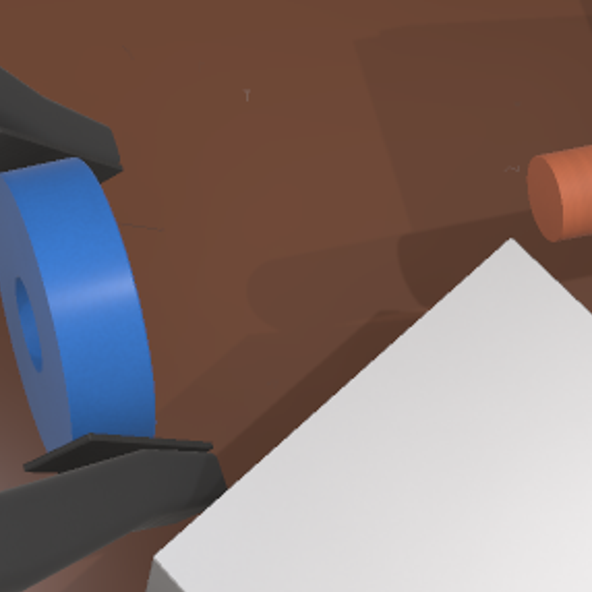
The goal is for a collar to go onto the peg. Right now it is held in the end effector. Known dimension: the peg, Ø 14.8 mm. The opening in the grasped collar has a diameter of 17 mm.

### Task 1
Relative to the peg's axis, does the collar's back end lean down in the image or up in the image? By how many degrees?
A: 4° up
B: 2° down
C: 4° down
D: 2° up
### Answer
B

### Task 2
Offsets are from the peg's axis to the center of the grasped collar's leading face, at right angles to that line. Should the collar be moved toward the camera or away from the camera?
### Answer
toward the camera

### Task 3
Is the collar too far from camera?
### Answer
Yes

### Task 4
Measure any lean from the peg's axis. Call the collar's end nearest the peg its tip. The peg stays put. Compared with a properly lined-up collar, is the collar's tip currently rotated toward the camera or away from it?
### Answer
The tip is rotated 6° away from the camera.

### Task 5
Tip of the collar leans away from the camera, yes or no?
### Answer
Yes
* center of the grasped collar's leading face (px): (107, 306)
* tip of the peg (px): (544, 198)
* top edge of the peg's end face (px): (535, 156)
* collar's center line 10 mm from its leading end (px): (50, 319)
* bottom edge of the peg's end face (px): (553, 241)
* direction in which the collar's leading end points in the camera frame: [0.96, -0.22, 0.20]
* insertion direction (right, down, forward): [0.98, -0.19, 0.09]
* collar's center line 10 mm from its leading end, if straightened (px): (49, 317)
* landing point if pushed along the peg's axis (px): (533, 221)
